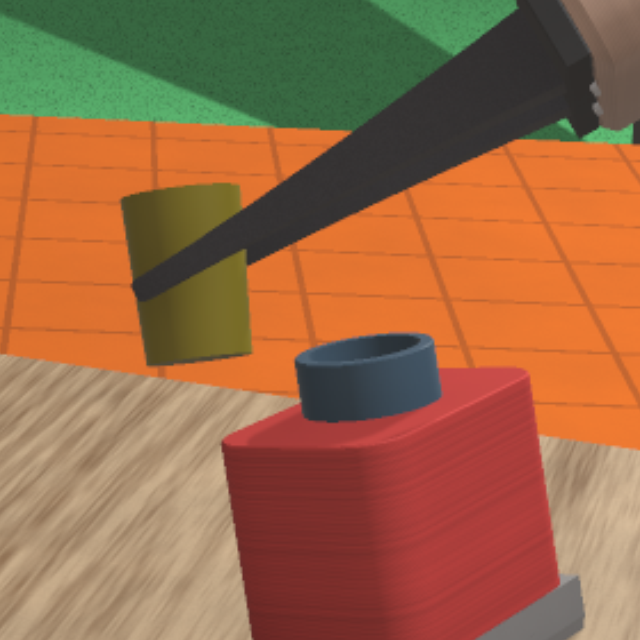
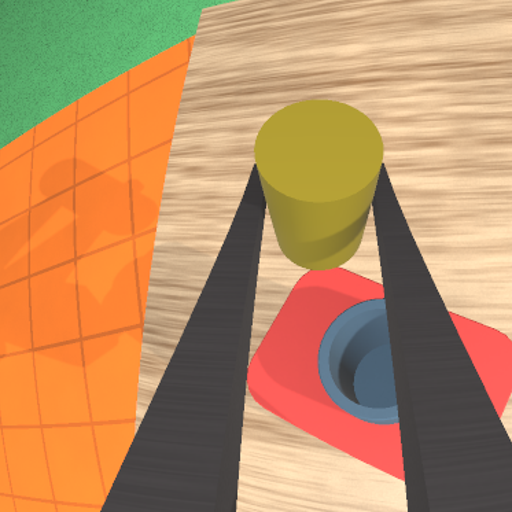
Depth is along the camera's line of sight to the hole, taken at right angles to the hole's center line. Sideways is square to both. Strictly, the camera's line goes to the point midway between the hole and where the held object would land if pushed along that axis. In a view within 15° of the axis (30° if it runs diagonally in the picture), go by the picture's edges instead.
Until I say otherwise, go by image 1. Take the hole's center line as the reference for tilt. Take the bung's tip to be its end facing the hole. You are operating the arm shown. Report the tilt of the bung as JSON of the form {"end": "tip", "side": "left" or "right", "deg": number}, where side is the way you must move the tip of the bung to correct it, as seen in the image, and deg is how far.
{"end": "tip", "side": "right", "deg": 2}

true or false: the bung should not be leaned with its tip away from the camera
false

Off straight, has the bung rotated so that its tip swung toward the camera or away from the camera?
Toward the camera

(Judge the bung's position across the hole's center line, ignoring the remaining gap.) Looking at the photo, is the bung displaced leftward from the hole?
Yes

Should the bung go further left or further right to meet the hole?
right

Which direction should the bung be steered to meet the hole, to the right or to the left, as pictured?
It should be steered to the right.

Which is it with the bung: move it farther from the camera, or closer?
Move it farther from the camera, 9 mm.

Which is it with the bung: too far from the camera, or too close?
Too close to the camera, 9 mm.
